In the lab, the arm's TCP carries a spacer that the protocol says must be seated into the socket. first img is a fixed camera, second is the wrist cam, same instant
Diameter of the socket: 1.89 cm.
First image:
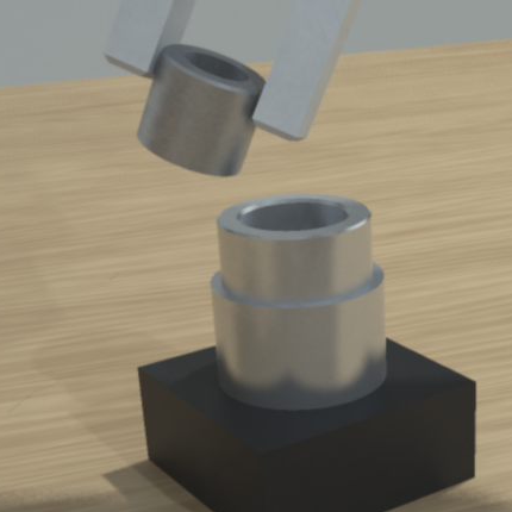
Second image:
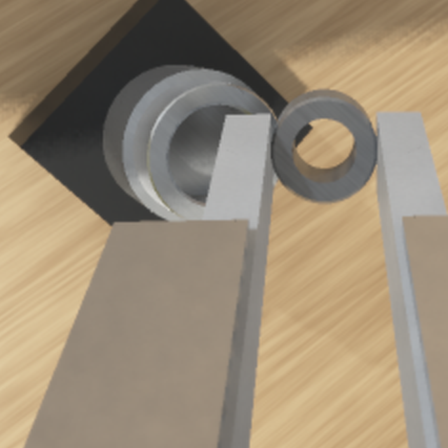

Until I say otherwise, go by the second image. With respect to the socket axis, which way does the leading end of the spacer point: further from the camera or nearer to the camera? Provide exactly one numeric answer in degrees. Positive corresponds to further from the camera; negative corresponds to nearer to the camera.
21.4

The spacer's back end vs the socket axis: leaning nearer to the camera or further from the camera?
Nearer

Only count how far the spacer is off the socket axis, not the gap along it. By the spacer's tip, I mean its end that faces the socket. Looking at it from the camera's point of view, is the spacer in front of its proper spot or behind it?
behind

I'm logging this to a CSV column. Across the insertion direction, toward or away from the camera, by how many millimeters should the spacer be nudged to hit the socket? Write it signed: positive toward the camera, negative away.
14.5

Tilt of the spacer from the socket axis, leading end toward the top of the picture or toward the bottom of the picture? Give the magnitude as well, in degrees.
Up, 8.8°

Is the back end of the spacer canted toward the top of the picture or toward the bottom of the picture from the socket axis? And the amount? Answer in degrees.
Down, 8.8°

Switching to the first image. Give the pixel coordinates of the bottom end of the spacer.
(189, 151)

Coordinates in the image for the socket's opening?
(293, 214)

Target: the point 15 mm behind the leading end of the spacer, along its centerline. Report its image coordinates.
(216, 68)

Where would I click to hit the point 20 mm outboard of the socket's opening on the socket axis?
(287, 98)

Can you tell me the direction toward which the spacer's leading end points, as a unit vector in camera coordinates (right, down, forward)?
[-0.36, 0.81, 0.46]

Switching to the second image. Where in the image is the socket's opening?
(218, 154)

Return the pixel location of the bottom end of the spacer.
(324, 138)

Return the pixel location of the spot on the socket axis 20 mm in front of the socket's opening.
(253, 169)

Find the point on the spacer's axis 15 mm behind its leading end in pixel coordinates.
(324, 150)

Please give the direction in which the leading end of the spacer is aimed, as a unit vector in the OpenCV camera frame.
[-0.04, -0.07, 1.00]

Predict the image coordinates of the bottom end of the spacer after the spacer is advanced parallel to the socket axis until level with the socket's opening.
(300, 132)

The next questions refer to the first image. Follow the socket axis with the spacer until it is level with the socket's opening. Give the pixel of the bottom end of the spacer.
(195, 217)

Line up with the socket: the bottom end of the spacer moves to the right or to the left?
Right
